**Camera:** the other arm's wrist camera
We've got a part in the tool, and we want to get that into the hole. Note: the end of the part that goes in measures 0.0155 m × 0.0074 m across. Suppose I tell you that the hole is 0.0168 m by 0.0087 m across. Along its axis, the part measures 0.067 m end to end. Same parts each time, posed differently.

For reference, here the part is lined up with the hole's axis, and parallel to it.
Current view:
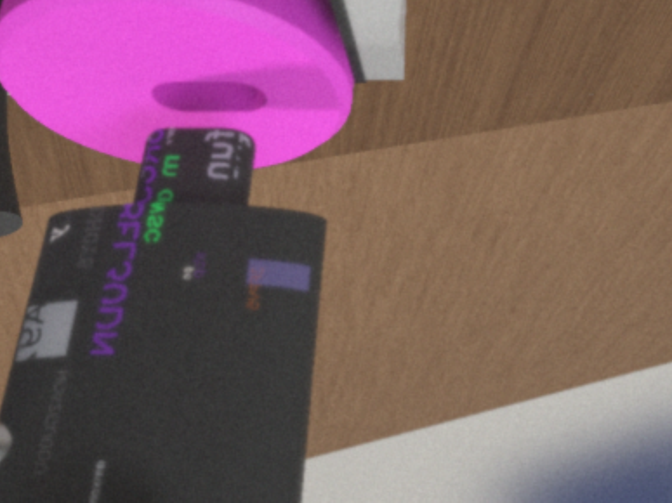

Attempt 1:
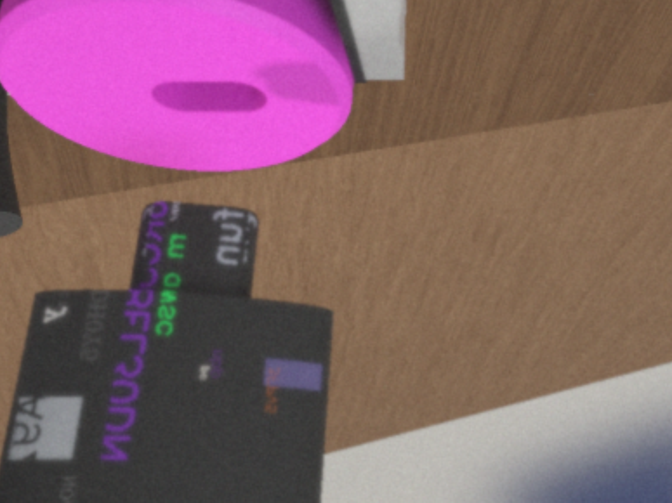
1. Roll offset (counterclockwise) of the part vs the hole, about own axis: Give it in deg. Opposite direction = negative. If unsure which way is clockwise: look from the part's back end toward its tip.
-15
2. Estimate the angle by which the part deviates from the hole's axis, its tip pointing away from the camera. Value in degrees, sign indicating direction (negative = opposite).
-5
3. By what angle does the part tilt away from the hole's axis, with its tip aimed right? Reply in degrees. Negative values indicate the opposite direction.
-2
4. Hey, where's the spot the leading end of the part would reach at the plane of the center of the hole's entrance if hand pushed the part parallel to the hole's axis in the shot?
(221, 97)
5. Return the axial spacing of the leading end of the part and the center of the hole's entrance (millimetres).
18 mm

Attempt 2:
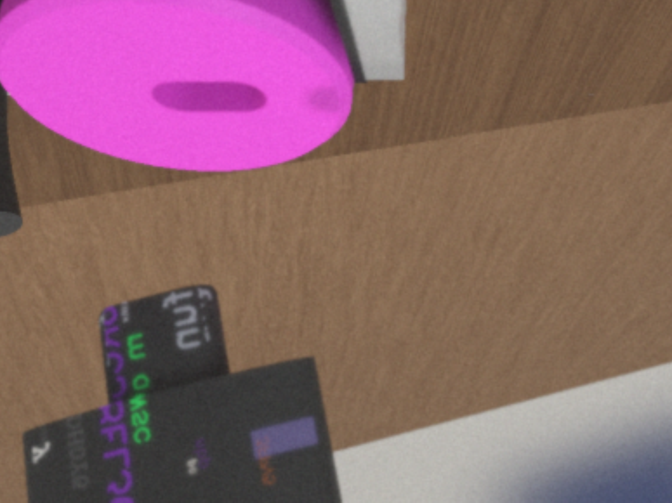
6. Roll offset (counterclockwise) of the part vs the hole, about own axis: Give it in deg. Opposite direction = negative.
1
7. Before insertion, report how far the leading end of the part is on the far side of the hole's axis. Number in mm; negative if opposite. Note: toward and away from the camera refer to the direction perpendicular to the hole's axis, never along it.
4
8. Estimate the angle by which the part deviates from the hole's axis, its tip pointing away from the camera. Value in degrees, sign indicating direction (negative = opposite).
-5
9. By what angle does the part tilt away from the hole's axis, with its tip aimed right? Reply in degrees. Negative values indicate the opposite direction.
-17
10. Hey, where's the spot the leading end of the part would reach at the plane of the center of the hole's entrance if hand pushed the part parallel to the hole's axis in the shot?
(192, 109)
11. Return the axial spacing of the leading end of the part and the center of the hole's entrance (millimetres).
30 mm

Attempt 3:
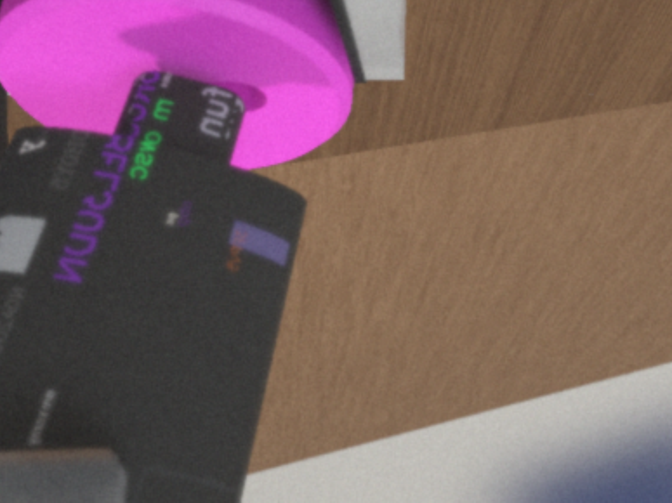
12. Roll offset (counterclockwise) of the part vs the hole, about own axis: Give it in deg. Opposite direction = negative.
-19
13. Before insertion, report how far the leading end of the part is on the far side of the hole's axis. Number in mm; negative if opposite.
-6
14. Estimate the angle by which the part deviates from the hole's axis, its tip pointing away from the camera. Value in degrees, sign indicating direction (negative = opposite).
5
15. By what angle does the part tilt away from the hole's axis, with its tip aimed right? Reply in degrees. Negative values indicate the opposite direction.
6
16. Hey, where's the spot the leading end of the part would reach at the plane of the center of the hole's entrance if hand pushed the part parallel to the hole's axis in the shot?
(195, 72)
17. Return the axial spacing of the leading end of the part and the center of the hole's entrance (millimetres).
4 mm

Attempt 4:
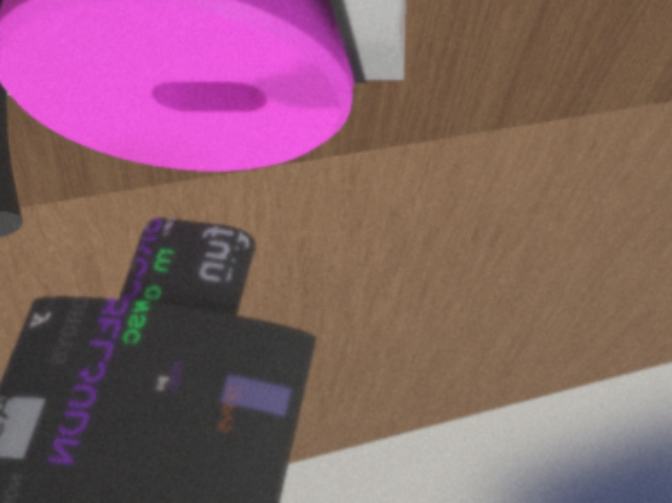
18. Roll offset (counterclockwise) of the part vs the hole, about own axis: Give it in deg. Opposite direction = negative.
0
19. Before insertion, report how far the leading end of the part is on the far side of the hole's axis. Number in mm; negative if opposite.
1
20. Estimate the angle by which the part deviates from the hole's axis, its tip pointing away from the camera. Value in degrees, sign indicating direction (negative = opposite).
0
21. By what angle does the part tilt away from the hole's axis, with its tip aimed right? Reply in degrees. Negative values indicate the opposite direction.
7
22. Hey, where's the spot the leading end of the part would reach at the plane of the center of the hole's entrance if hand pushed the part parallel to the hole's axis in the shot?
(222, 103)
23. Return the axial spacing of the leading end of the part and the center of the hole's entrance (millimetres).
21 mm

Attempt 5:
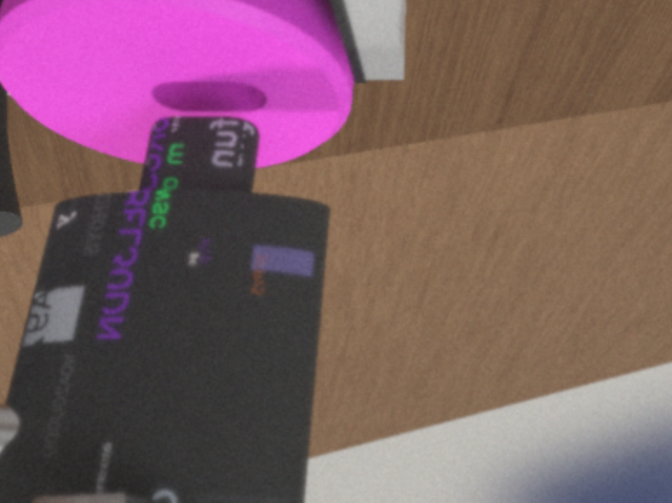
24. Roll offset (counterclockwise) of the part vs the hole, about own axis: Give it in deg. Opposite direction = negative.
0
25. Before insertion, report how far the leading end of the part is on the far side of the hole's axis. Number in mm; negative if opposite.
0
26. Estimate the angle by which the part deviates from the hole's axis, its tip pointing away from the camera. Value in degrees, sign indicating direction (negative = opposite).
0
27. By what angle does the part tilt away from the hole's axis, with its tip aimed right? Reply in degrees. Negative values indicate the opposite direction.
0
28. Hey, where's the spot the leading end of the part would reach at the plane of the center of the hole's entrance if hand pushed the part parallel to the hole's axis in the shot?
(211, 98)
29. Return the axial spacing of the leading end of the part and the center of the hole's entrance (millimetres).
5 mm

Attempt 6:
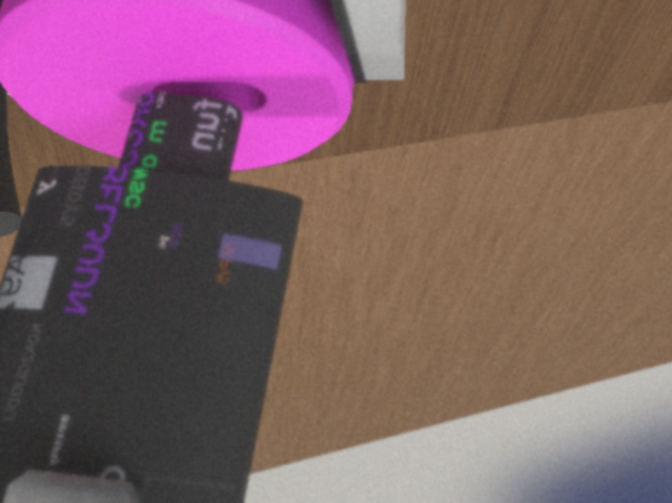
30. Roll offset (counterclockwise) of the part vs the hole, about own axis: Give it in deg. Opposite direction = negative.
-2
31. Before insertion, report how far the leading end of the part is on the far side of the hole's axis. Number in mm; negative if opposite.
1
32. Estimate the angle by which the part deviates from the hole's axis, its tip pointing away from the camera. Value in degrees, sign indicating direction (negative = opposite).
-7
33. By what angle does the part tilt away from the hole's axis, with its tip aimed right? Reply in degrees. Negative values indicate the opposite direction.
4
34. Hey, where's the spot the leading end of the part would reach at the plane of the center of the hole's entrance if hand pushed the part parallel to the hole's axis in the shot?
(193, 98)
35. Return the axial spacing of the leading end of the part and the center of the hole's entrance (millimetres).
1 mm

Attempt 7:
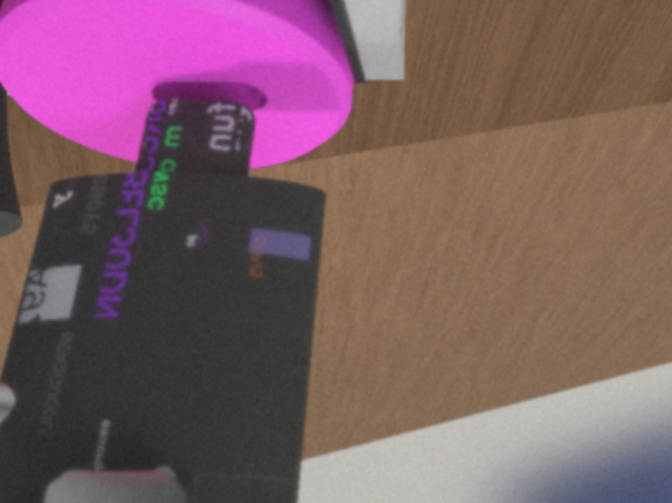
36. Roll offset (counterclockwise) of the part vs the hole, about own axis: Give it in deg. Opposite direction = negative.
-3
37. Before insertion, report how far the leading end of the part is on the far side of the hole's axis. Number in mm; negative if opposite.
0
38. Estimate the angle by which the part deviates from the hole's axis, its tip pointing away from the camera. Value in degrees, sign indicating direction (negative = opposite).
0
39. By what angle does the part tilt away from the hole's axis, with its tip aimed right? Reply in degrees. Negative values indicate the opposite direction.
0
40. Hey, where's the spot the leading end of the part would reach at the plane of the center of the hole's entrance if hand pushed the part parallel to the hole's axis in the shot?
(205, 97)
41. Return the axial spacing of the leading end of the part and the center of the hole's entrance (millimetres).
3 mm
